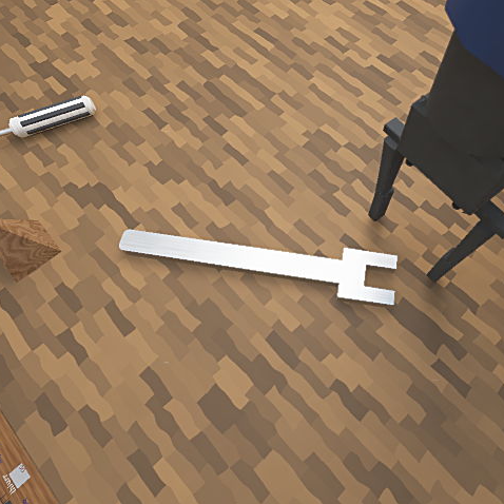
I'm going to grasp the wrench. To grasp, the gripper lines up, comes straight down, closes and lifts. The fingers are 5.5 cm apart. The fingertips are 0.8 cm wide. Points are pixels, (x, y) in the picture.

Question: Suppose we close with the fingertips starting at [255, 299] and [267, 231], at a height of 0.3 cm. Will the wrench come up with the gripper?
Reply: Yes.
